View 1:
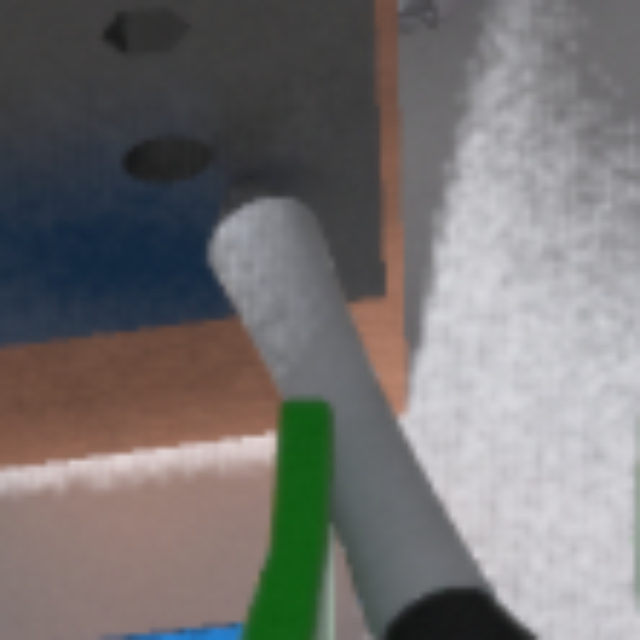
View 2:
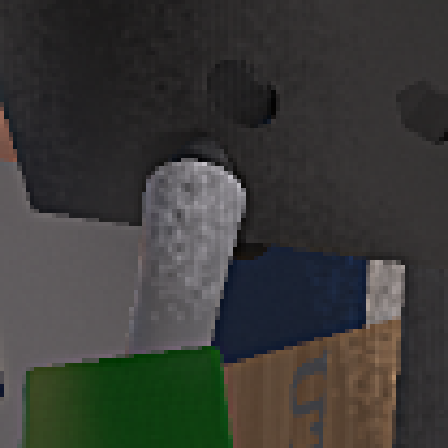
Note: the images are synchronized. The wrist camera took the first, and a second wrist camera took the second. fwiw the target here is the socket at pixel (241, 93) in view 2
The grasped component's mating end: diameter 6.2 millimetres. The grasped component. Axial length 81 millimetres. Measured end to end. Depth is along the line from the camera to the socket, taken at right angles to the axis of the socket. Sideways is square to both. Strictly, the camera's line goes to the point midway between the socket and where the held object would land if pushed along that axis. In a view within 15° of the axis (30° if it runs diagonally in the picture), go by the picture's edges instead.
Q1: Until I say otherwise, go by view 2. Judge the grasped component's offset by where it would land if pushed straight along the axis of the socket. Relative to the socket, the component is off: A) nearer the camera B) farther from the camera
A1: B
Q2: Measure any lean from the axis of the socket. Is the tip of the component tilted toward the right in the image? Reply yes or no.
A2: no
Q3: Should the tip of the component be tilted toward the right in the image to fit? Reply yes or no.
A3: yes
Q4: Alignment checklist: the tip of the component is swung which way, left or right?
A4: left
